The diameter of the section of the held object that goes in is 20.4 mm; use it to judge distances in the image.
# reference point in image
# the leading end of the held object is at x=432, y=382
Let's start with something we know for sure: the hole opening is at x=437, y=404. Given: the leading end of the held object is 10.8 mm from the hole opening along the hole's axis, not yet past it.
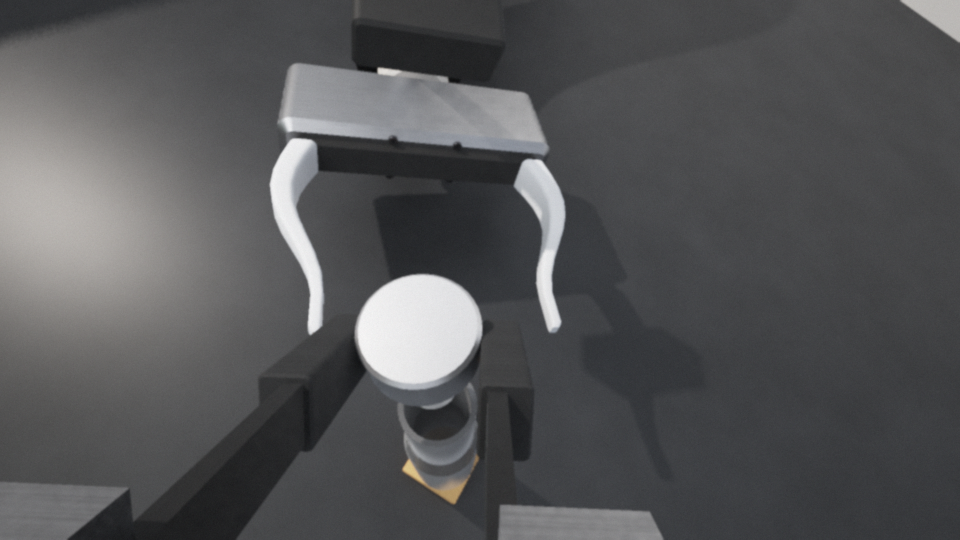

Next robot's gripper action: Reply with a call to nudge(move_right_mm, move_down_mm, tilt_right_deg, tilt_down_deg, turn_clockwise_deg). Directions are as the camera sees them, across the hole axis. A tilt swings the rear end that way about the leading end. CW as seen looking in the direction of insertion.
nudge(1.3, 3.7, 3, 3, 0)
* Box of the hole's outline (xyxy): [403, 371, 471, 440]
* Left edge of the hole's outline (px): x=403, y=404
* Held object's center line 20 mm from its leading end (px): x=425, y=356
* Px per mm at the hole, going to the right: 3.2
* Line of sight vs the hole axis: 14°
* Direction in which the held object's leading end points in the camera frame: [0.00, 0.55, 0.84]
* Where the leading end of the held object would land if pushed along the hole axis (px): x=433, y=392
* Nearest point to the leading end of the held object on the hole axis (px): x=436, y=395
